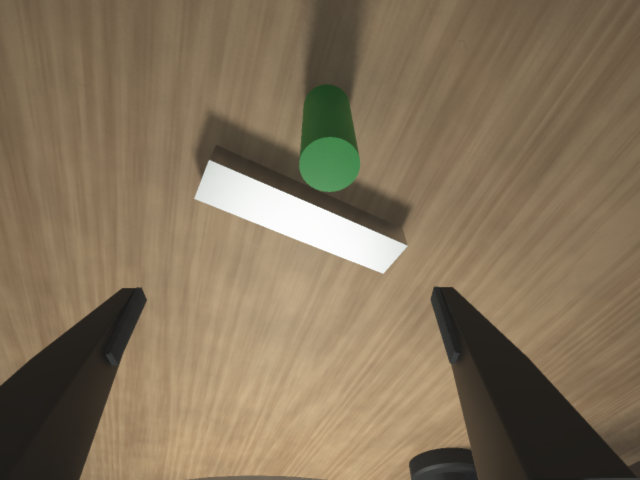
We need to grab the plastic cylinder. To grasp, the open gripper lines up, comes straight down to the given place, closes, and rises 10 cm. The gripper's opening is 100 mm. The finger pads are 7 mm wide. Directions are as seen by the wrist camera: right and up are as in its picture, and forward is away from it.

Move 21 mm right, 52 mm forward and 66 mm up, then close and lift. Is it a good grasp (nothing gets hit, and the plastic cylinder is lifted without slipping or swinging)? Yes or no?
Yes

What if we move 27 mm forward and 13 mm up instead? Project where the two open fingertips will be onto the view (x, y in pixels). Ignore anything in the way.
[174, 253] and [412, 253]

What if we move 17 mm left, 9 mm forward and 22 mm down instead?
[111, 347] and [380, 346]
